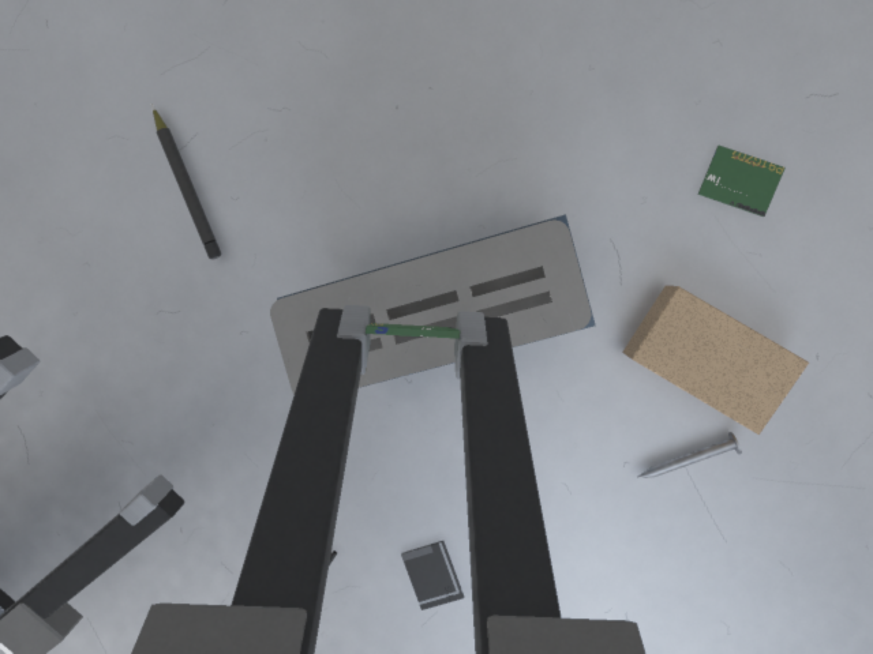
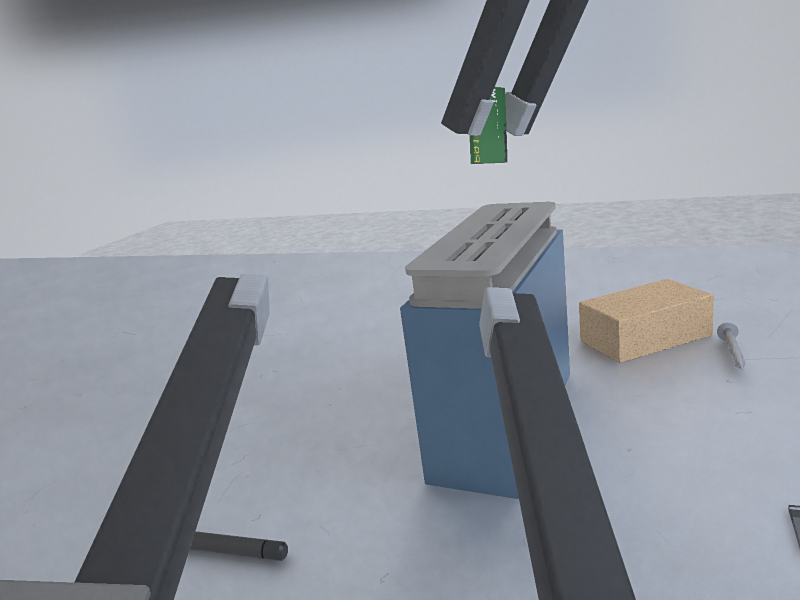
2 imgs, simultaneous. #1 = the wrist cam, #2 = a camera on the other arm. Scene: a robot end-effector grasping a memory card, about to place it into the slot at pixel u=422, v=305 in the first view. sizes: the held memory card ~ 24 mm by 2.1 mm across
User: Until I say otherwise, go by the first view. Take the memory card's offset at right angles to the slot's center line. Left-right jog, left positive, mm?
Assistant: 2 mm
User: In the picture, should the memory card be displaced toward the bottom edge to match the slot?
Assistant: No
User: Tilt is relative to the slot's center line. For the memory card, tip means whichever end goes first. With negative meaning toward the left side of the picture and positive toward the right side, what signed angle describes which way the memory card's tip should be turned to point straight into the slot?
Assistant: +9°
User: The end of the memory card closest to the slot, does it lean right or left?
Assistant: It leans left.
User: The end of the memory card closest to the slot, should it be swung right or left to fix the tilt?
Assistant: It should be swung right.
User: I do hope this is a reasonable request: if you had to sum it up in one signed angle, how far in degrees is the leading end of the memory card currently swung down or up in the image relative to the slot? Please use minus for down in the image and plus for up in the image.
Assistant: -3°
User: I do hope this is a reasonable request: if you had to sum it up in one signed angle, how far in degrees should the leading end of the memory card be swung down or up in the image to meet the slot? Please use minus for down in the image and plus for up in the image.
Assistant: +3°
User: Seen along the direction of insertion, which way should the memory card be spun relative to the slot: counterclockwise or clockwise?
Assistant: It should be spun counterclockwise.
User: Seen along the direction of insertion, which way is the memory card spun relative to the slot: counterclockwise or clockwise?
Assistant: It's spun clockwise.
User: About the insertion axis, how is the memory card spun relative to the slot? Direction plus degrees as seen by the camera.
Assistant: CW 19°
